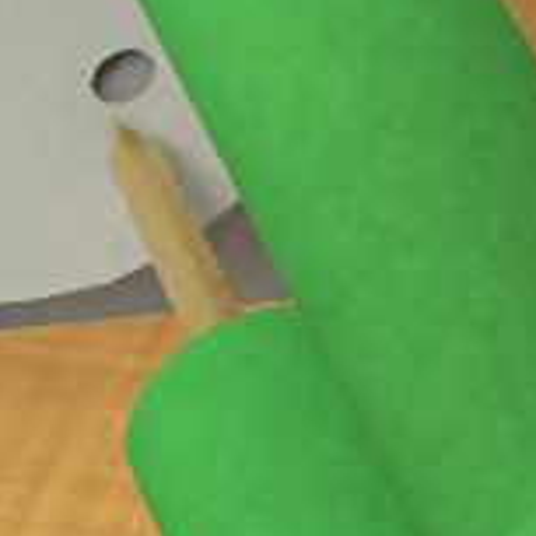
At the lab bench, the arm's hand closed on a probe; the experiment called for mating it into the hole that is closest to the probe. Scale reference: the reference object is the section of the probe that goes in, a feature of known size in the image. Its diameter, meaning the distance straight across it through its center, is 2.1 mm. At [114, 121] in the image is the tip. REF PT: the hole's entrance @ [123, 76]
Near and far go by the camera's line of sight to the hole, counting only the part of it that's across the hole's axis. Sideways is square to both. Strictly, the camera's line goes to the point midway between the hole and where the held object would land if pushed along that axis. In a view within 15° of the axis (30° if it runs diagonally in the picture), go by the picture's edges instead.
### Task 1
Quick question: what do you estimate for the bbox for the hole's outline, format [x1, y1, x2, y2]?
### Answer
[91, 49, 155, 103]

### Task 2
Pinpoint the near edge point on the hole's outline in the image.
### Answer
[112, 54]

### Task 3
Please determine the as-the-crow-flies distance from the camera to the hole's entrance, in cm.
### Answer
15.1 cm

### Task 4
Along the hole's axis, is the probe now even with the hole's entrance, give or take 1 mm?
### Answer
Yes

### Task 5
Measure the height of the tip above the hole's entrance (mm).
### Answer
0.2 mm

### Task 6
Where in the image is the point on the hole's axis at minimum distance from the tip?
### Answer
[124, 79]

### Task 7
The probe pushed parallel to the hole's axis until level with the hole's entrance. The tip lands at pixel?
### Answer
[113, 119]

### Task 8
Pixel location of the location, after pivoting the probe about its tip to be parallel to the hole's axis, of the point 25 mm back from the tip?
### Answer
[307, 518]

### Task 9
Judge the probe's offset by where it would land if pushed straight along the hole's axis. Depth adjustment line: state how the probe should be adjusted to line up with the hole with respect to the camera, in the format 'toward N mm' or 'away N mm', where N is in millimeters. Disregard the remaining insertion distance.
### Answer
toward 1.7 mm

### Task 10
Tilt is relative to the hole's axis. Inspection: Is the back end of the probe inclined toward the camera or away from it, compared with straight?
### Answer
The back end is inclined 2° toward the camera.

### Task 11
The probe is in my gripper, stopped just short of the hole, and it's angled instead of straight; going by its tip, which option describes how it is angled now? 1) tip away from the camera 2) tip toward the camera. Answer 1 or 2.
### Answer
1

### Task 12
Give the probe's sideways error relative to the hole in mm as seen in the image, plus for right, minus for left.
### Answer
-1.0 mm

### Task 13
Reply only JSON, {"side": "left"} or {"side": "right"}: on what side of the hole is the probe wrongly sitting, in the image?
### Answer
{"side": "left"}
